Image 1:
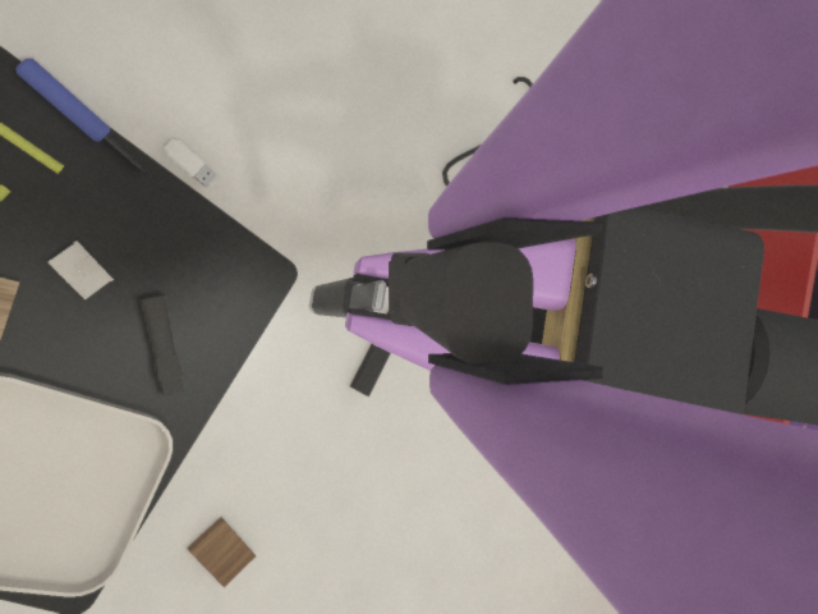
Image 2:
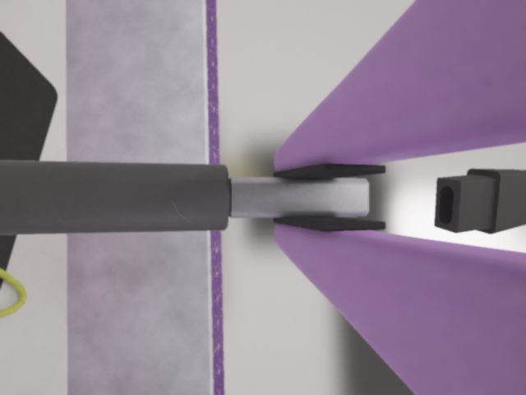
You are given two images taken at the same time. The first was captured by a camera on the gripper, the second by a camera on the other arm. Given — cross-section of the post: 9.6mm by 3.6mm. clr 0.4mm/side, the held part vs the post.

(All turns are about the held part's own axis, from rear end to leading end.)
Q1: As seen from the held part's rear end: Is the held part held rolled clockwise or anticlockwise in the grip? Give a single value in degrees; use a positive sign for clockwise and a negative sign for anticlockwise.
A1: 0

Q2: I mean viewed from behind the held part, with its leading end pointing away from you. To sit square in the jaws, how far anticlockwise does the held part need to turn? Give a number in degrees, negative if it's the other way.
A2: 0
